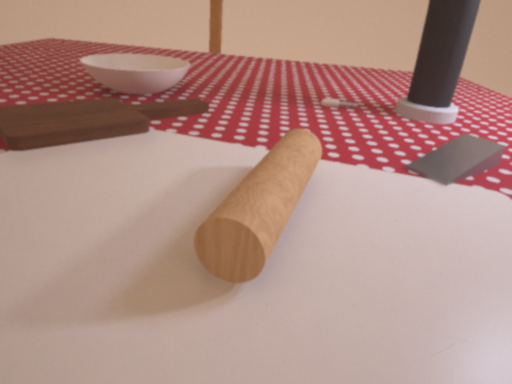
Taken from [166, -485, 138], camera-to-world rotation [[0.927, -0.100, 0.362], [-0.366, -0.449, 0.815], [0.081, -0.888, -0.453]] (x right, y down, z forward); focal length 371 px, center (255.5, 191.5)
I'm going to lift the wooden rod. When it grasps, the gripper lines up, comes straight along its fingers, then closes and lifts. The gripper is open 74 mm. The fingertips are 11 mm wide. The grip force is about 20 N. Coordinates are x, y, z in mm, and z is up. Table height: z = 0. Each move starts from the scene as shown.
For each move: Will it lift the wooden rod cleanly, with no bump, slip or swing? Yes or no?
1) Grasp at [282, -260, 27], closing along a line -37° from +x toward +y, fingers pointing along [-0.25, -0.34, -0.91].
Yes
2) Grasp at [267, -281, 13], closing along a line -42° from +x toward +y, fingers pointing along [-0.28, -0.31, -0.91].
Yes
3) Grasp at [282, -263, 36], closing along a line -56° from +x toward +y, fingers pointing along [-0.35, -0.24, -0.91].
No
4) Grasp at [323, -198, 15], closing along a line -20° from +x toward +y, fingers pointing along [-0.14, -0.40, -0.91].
No
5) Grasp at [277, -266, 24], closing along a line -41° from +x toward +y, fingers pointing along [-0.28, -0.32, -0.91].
Yes
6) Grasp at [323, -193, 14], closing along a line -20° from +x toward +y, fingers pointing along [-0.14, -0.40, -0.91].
No
